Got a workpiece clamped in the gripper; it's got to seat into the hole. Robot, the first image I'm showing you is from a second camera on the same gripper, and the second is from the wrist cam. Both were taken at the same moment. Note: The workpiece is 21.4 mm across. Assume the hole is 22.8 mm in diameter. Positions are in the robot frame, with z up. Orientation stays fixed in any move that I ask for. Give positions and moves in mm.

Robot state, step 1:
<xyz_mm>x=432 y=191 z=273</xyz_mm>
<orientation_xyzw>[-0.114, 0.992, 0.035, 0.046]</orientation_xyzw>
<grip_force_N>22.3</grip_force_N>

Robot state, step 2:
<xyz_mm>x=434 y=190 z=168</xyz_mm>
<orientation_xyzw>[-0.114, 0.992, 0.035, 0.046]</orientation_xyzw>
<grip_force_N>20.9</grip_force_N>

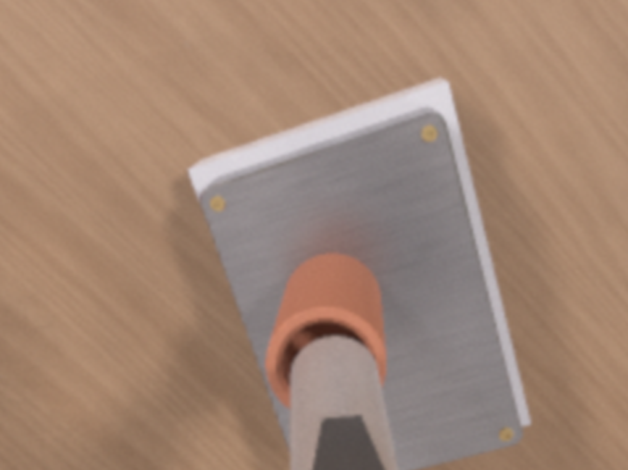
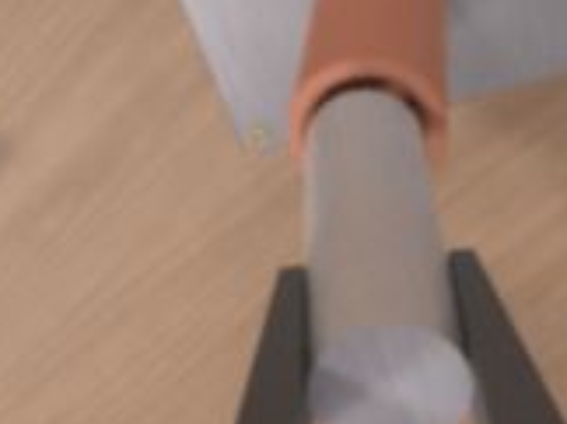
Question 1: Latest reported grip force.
20.9 N

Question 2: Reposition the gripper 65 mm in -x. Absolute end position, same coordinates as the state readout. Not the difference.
x=369 y=190 z=168
